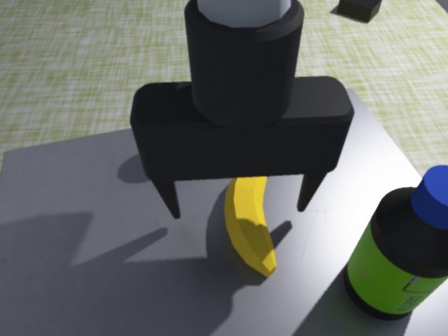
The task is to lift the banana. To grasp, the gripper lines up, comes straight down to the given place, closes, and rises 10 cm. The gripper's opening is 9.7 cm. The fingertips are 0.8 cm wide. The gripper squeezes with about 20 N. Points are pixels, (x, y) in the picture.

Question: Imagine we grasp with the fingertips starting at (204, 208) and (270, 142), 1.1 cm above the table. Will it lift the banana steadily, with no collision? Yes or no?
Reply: No
